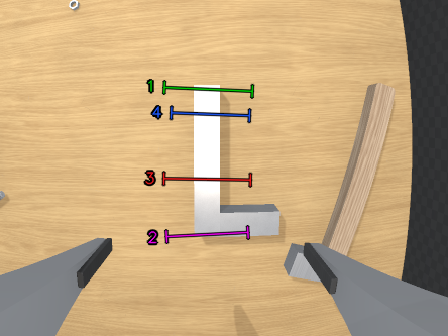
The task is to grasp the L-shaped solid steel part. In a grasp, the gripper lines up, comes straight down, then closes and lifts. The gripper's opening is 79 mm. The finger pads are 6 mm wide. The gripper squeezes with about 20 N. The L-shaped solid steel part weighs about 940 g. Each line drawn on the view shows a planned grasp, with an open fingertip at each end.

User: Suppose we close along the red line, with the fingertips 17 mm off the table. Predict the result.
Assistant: It's held firmly, and lifts cleanly.
